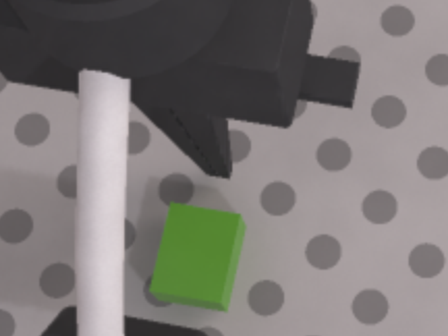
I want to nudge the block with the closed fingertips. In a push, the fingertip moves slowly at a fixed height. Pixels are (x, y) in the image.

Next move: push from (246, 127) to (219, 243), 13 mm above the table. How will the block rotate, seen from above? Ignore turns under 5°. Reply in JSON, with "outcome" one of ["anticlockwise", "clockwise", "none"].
{"outcome": "clockwise"}
